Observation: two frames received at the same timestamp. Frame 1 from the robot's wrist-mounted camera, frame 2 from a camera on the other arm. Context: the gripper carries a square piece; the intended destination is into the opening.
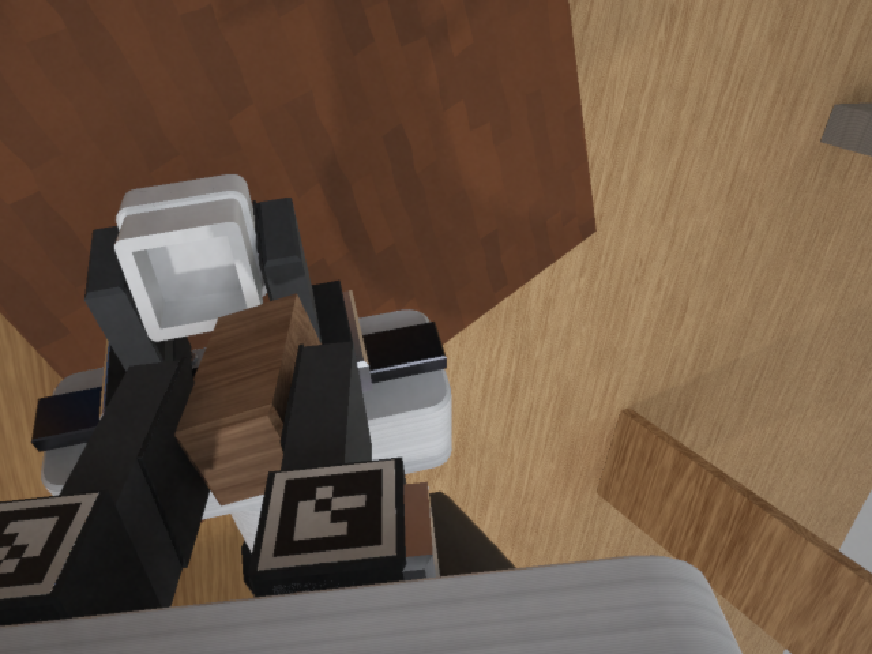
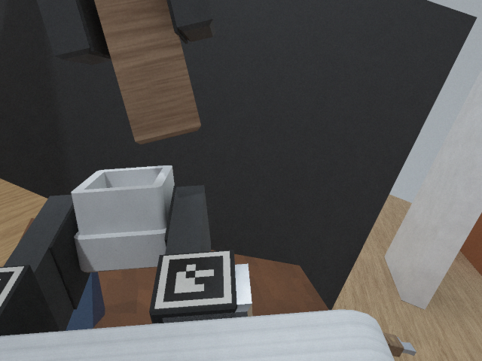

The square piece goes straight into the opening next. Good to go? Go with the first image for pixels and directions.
Not yet. Swing the square piece's tail end 9.3 deg to the right, pivoting on its leading end. Roll it 12.2 deg clockwise, as seen from its tail end. Move the square piece 17.2 mm to the left and 4.2 mm nearer to the camera. Then guide it straight in.
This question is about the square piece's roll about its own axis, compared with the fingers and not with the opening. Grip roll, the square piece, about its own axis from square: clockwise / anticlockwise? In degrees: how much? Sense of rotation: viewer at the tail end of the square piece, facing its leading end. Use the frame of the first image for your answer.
12.2 deg anticlockwise
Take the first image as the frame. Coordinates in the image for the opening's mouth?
(192, 283)
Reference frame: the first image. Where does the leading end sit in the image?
(275, 336)
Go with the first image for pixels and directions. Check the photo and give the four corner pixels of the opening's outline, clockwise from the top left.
(131, 251), (227, 235), (248, 312), (160, 329)
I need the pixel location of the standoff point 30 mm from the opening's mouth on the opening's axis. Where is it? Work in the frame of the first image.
(182, 364)
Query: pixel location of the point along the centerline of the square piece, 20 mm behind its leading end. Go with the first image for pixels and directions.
(261, 393)
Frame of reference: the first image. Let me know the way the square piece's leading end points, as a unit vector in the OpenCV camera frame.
[-0.06, -0.52, 0.85]
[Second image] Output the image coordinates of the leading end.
(167, 135)
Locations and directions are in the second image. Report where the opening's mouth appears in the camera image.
(126, 177)
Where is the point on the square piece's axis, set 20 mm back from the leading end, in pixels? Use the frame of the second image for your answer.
(148, 61)
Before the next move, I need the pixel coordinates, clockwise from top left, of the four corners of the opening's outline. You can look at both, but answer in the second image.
(83, 189), (104, 171), (162, 167), (152, 184)
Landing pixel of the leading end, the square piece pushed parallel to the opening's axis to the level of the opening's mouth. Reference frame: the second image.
(173, 182)
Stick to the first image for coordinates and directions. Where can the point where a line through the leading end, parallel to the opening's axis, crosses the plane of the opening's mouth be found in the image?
(273, 303)
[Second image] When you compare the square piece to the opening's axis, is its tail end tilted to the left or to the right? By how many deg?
8.0 deg left
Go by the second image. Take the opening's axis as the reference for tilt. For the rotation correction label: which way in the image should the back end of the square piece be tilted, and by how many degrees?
Right, 8.0°
